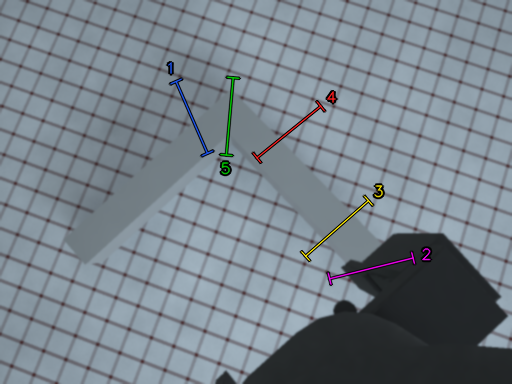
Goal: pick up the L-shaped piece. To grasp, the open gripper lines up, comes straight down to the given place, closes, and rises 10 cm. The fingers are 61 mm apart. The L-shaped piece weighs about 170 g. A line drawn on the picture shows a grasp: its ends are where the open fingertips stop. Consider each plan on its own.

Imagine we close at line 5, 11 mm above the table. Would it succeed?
Yes.

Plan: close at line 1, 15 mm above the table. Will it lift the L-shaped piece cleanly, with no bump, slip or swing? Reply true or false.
false
